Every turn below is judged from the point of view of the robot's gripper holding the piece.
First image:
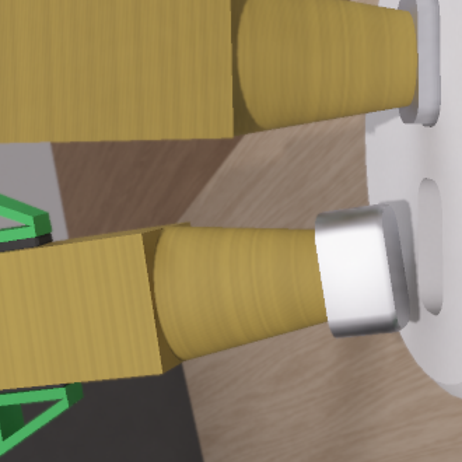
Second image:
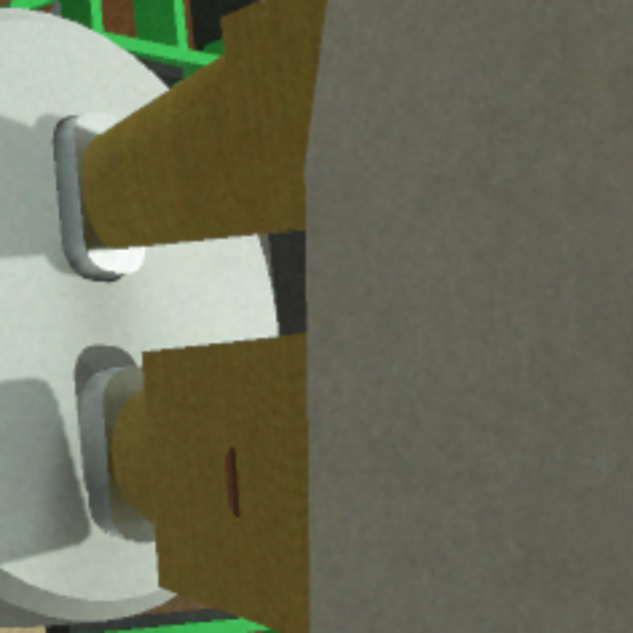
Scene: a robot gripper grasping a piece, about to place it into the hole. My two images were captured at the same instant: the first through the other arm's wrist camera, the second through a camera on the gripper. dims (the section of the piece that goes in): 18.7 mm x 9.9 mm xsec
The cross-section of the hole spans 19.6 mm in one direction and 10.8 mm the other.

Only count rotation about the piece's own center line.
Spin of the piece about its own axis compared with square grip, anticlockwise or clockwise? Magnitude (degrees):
3° anticlockwise
